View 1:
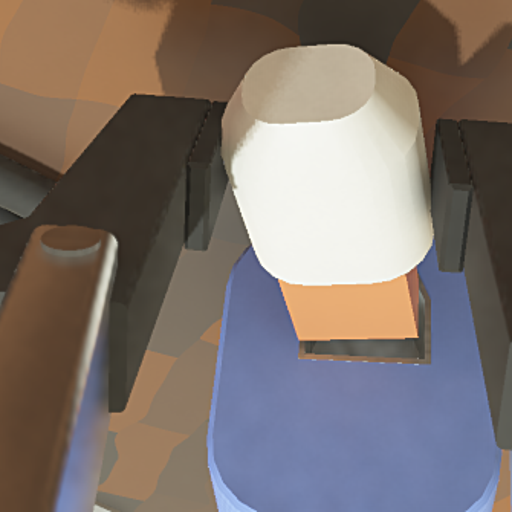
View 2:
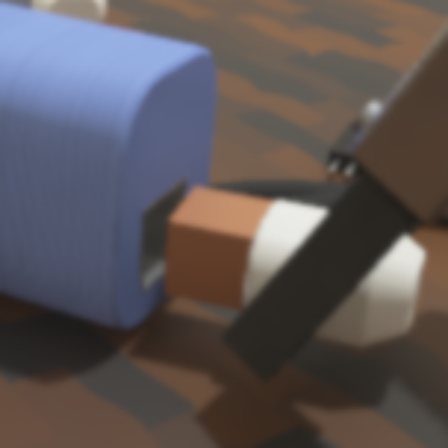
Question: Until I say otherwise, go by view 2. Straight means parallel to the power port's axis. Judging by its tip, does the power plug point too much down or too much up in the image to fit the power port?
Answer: down

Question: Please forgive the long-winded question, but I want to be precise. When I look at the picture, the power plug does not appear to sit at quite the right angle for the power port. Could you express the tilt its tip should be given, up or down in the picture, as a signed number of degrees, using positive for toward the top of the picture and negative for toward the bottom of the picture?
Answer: +4°

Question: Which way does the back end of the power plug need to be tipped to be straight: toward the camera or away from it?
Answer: The back end needs to be tipped toward the camera.

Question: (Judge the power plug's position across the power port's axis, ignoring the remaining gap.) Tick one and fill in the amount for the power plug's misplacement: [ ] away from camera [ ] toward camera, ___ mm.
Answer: Away from camera, 1 mm

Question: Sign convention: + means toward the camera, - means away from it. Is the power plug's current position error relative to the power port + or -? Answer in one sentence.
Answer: The error is -.
